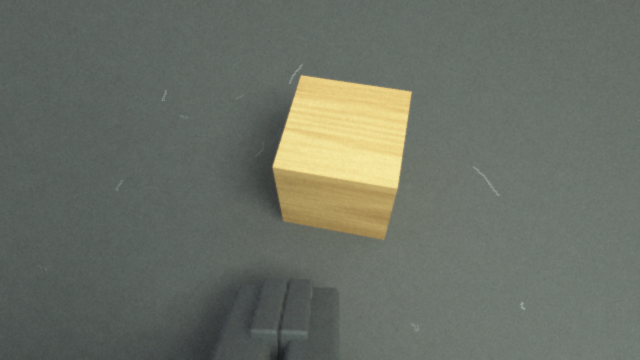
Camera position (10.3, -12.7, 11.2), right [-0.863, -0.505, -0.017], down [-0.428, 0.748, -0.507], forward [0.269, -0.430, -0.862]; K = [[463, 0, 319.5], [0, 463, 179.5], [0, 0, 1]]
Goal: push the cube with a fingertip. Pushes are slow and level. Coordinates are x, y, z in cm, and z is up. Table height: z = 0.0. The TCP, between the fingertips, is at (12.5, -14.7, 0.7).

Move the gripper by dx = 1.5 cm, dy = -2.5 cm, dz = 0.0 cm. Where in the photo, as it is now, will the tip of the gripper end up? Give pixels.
(290, 194)

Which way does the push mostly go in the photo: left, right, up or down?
up

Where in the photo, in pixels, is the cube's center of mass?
(343, 160)

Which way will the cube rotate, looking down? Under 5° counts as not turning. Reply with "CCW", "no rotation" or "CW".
CW

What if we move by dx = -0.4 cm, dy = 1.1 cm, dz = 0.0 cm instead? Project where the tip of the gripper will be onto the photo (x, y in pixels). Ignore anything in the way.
(275, 358)
